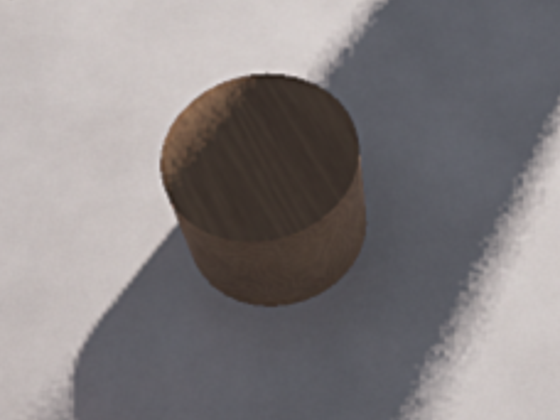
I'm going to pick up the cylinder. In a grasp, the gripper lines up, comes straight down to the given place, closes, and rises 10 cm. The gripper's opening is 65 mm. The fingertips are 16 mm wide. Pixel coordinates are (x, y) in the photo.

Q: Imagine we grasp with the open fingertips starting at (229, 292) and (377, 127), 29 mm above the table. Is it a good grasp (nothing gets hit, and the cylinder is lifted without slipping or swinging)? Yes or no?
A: Yes
